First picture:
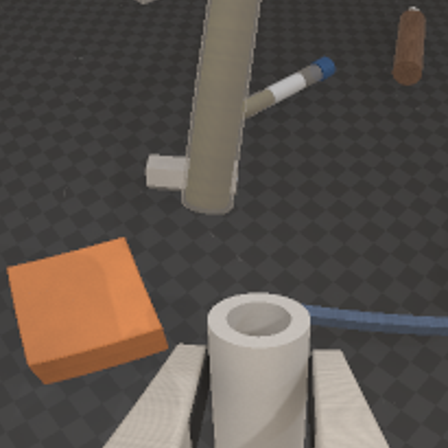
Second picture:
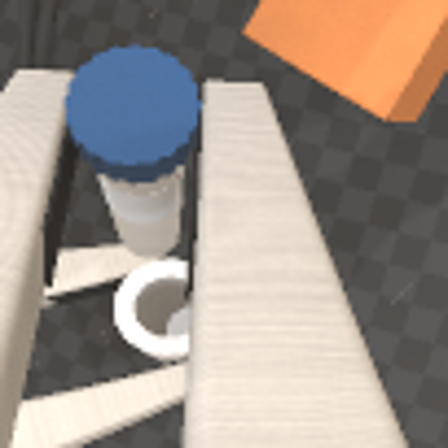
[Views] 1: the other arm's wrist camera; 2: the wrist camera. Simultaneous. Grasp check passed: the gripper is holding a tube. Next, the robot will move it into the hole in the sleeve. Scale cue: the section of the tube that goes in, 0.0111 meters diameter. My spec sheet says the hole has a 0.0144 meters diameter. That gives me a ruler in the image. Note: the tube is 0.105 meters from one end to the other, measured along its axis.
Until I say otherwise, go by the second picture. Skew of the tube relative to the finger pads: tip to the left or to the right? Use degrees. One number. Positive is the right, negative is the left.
0

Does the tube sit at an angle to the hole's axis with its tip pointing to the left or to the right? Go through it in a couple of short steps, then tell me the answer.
Tip at (149, 232)
50 mm back along its center line: (143, 191)
If it were straight, that would be at (97, 166)
The difference has a component of 45.8 px to the right
At about 6.71 px/mm, that's 45.8 / 6.71 = 6.8 mm
Its tail end leans asin(6.8 / 50) = 8° that way, so its tip points to the left
Final answer: Left

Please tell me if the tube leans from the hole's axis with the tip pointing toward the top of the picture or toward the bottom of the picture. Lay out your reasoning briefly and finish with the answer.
Tip at (149, 232)
50 mm back along its center line: (143, 191)
If it were straight, that would be at (97, 166)
The difference has a component of 25.3 px toward the bottom of the picture
At about 5.89 px/mm, that's 25.3 / 5.89 = 4.3 mm
Its tail end leans asin(4.3 / 50) = 5° that way, so its tip points toward the top of the picture
Final answer: Up

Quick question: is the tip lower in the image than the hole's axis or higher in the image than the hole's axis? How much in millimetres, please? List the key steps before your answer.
Tip at (149, 232), hole at (168, 307)
Gap along the axis ≈ 26.0 mm
Pushed straight in, it lands at (168, 256)
Its miss has a component of 50.7 px toward the top of the picture
Scale that way ≈ 4.2 px/mm
Offset = 50.7 / 4.2 = 12.1 mm
Final answer: Higher, 12.1 mm
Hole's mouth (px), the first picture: (259, 318)
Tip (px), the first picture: (206, 206)
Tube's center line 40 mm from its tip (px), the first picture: (231, 21)
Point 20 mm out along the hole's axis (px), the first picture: (259, 241)
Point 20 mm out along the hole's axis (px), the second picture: (154, 293)
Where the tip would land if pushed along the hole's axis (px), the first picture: (209, 307)

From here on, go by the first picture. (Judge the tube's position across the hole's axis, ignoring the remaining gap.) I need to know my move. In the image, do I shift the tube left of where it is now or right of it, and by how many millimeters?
Right of it, 11.1 mm
